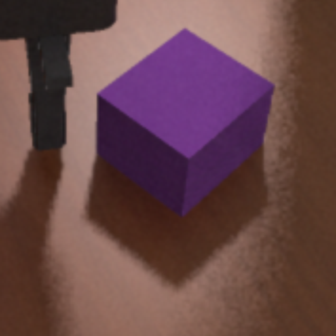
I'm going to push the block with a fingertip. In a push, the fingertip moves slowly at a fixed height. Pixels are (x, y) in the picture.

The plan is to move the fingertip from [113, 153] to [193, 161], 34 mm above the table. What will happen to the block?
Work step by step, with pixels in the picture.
In the picture, it goes mostly right.
The center of mass is at [183, 119]. Projected to the push's height, it's at [185, 99].
The push's line passes below the center of mass.
Pushing right, below the center of mass, turns it counterclockwise.
Answer: It slides, and turns counterclockwise by about 20° (seen from above).
